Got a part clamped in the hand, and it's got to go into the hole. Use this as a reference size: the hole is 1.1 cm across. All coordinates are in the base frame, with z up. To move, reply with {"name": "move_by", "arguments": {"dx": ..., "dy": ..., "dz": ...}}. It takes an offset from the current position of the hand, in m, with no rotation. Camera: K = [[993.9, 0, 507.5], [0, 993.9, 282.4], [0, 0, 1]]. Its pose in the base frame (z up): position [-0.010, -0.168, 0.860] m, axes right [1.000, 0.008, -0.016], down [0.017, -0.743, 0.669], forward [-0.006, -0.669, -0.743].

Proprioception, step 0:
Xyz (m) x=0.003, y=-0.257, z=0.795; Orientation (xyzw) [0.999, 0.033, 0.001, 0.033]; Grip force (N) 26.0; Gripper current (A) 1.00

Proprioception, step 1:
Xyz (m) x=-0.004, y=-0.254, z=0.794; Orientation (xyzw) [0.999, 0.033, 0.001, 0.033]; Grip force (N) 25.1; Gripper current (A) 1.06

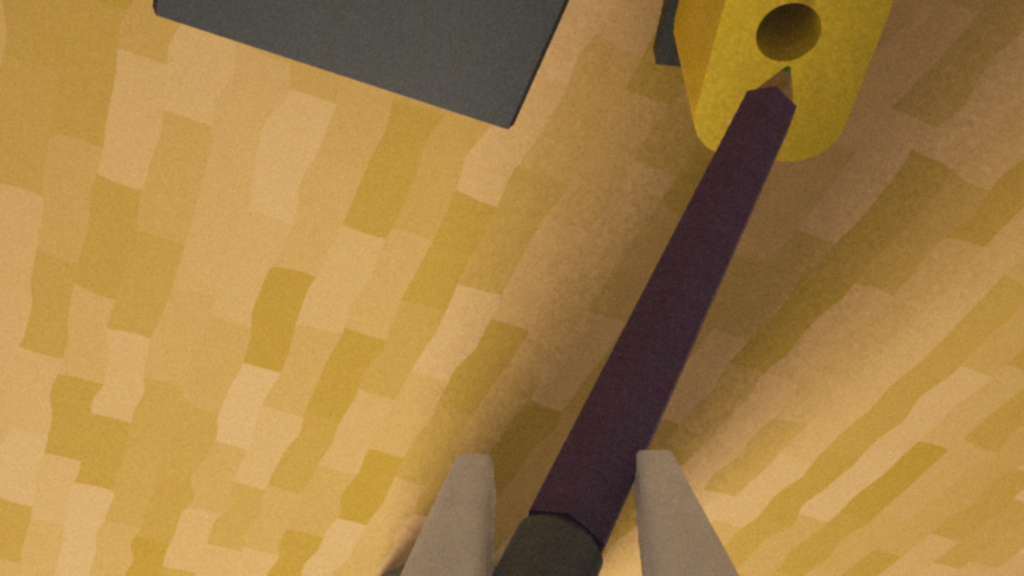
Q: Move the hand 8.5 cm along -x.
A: {"name": "move_by", "arguments": {"dx": -0.085, "dy": 0.000, "dz": 0.000}}
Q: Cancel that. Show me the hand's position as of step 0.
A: x=0.003, y=-0.257, z=0.795
